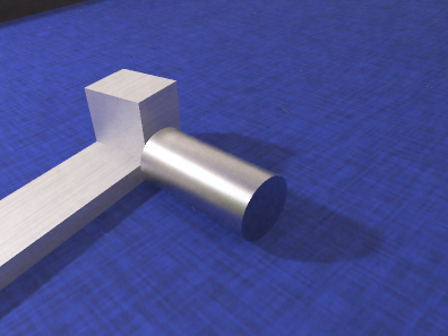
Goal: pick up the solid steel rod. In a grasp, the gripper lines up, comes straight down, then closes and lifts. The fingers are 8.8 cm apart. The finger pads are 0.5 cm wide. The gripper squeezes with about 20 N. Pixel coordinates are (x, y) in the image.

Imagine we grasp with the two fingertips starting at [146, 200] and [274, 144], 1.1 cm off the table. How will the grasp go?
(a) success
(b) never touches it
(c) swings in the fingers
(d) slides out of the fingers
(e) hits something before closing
a
